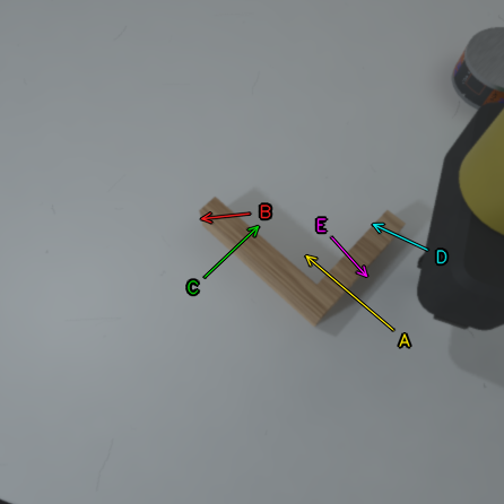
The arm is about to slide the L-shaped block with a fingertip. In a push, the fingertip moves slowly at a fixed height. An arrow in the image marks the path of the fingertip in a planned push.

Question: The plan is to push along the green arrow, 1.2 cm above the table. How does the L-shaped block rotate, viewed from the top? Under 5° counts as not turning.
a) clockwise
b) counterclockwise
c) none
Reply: a
